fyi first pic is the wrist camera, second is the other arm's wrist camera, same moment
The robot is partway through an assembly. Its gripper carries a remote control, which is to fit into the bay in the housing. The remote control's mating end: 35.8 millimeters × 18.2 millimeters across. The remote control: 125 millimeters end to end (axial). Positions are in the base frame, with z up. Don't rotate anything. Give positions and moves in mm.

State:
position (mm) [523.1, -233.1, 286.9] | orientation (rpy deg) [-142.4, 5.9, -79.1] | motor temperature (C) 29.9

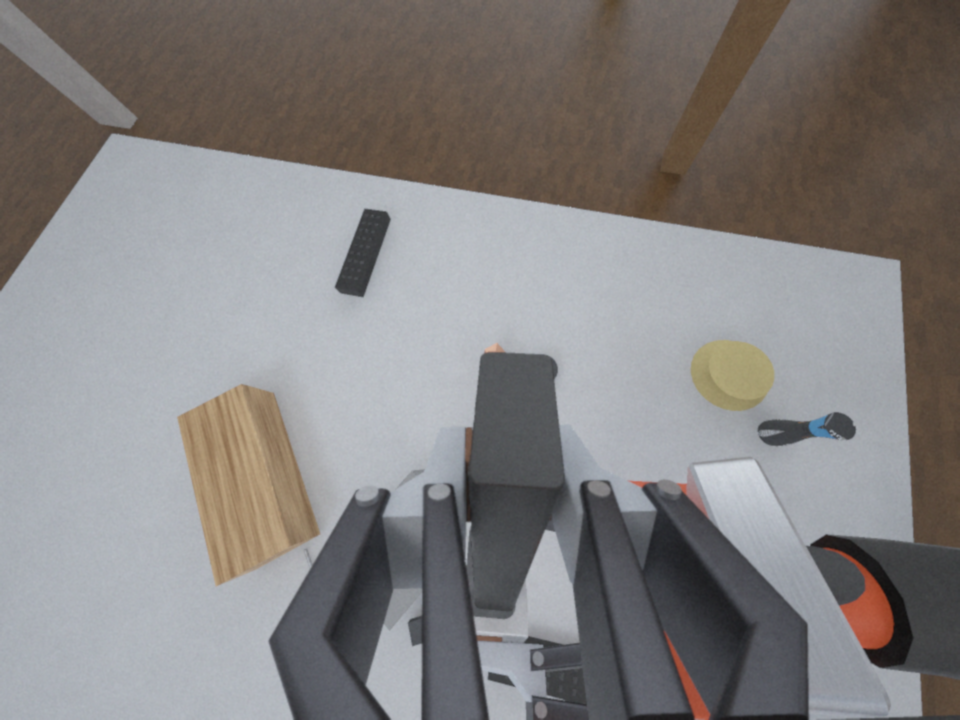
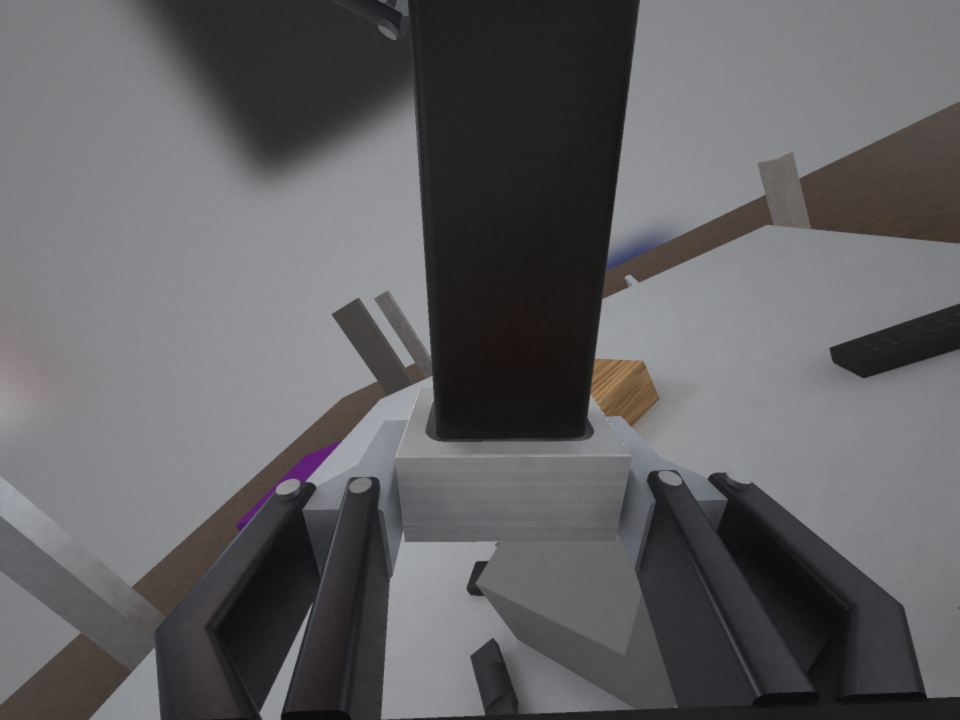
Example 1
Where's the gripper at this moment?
[523.1, -233.1, 286.9]
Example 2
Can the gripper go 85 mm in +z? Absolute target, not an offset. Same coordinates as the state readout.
[523.1, -233.1, 371.9]
